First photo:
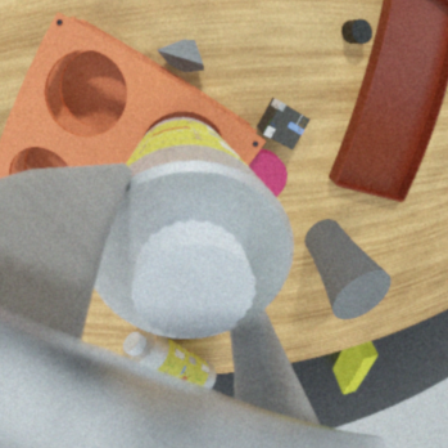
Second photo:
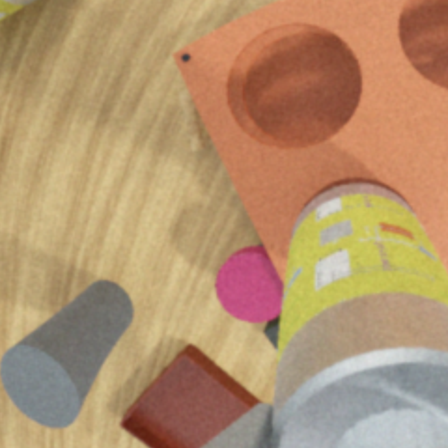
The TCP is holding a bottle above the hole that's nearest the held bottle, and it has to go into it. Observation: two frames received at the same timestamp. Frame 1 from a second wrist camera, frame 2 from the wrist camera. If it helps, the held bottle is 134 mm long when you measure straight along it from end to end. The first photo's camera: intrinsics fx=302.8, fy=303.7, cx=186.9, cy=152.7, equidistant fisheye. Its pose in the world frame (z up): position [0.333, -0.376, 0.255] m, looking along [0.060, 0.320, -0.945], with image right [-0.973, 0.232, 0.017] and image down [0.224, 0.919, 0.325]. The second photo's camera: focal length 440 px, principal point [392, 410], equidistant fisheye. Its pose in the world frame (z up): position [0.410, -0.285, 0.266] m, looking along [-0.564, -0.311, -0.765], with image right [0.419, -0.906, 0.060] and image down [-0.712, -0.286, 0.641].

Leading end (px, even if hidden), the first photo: [181, 163]
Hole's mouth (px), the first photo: [183, 154]
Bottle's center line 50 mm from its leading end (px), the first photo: [183, 187]
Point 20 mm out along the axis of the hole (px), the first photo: [183, 164]
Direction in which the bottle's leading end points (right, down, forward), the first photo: [-0.04, -0.21, 0.98]
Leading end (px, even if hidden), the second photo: [356, 244]
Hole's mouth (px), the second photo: [356, 237]
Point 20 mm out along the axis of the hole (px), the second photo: [356, 250]
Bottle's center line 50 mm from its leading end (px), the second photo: [366, 298]
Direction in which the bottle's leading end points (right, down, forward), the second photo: [-0.14, -0.71, 0.69]
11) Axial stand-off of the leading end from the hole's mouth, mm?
Unclear from this far: probably 3 to 25 mm. A closer look would settle it.
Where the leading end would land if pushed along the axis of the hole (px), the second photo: [356, 235]
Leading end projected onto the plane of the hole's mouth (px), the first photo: [181, 155]
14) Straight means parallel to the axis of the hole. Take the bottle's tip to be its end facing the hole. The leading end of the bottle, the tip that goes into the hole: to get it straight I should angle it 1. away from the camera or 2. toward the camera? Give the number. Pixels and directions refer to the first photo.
2
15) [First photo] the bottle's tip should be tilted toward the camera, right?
yes
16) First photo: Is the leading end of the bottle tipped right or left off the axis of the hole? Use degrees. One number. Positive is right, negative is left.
-1
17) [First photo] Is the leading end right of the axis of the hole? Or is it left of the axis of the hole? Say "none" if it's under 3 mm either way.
none
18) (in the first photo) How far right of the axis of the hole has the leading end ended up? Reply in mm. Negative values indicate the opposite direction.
-1.1
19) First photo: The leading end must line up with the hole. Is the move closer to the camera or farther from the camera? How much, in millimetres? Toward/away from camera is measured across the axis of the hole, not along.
Closer, 0.9 mm
